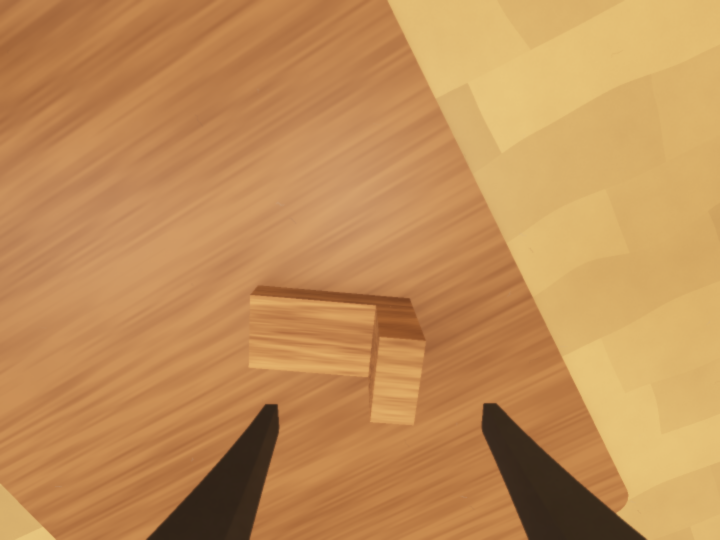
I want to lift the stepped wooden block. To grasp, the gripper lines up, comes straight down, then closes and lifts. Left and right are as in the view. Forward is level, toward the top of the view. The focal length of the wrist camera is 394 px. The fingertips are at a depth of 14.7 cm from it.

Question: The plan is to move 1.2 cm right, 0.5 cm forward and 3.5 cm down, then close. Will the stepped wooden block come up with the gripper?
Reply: Yes.
